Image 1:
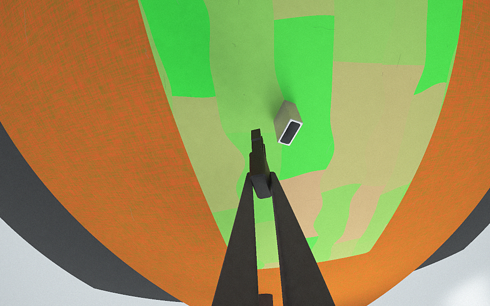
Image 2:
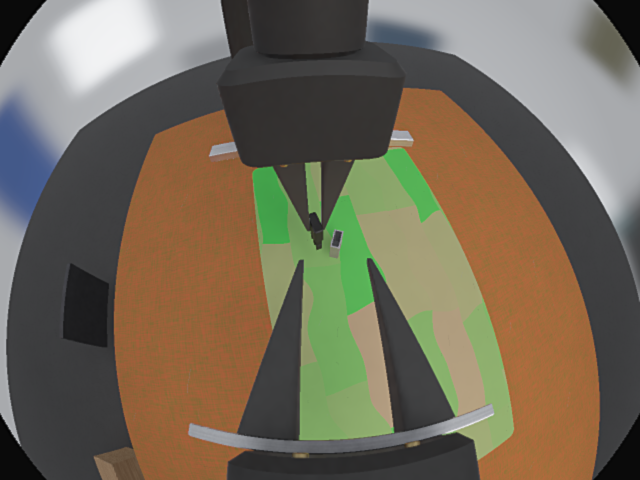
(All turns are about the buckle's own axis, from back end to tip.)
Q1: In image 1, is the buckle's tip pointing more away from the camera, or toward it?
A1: Away
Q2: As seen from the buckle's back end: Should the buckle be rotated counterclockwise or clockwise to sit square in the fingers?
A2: Clockwise
